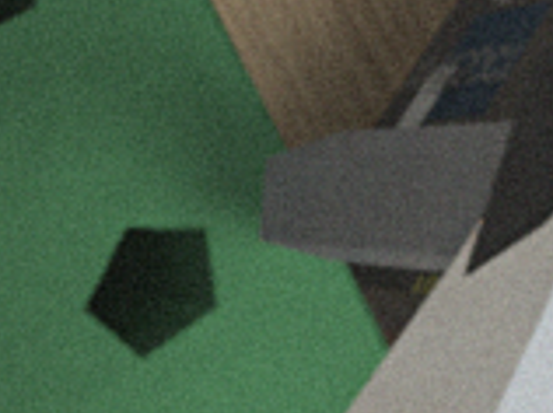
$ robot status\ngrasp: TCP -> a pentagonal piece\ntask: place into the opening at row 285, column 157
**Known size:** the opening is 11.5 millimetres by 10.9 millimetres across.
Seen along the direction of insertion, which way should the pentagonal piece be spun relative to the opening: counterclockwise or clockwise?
It should be spun clockwise.
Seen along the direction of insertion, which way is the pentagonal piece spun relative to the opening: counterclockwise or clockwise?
It's spun counterclockwise.
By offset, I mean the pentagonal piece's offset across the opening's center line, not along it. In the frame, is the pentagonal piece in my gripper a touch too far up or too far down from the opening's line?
up
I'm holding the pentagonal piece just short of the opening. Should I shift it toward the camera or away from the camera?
I should shift it toward the camera.
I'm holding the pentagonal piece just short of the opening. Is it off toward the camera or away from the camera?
It's off away from the camera.
